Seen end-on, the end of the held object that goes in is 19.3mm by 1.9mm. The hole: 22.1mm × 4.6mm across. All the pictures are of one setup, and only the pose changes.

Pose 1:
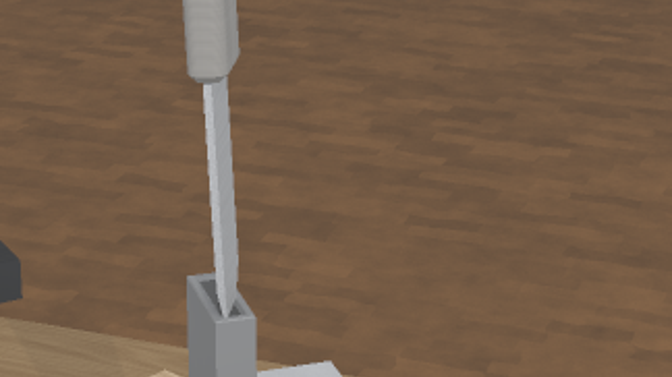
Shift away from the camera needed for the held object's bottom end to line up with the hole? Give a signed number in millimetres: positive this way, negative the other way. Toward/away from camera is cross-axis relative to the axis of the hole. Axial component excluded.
7.5
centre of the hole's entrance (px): (220, 295)

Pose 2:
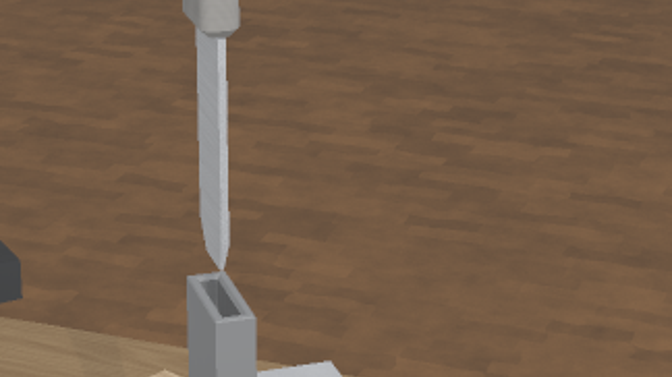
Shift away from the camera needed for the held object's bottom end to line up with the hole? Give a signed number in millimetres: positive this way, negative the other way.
0.1
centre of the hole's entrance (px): (220, 295)

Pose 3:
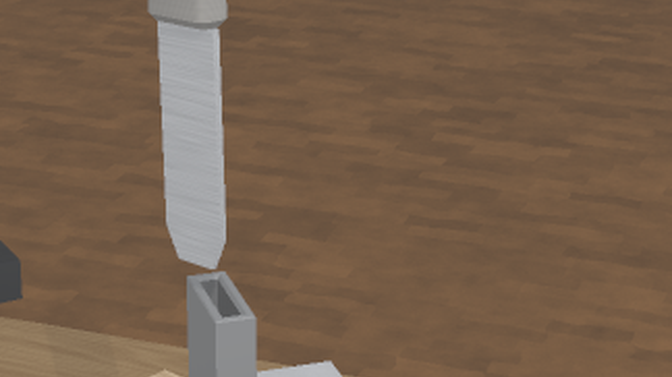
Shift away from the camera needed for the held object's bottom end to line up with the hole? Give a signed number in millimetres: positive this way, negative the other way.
1.1
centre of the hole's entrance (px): (220, 295)

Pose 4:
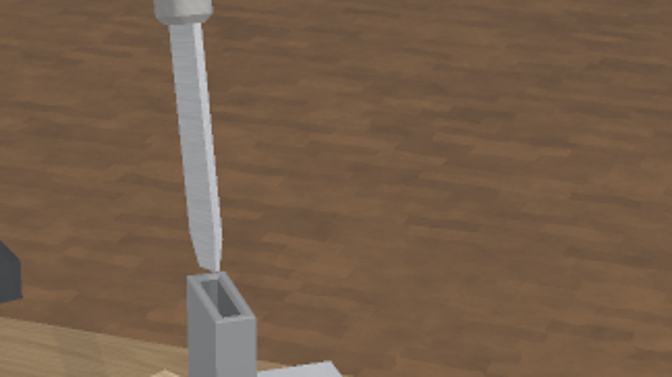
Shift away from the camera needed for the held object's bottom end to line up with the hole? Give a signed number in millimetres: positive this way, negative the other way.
3.4
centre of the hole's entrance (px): (220, 295)

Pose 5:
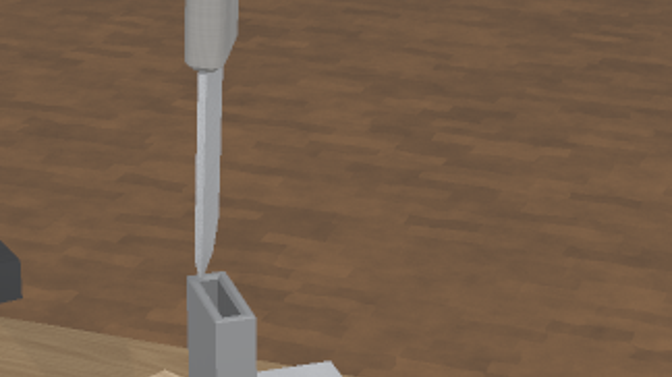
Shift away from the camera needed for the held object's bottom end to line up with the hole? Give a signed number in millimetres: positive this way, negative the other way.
-11.5
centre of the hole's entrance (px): (220, 295)

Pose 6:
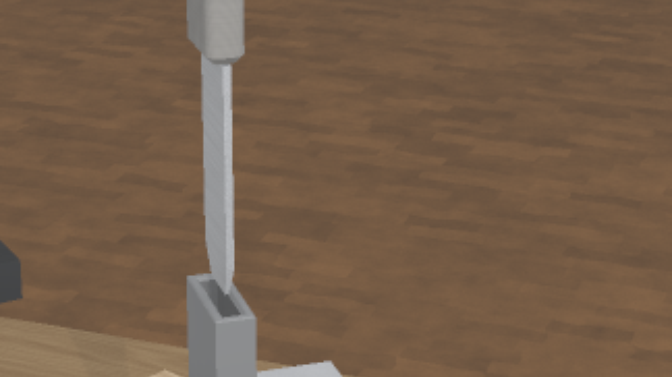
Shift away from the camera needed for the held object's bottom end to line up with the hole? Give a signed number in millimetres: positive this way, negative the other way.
0.0
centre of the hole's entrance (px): (220, 295)
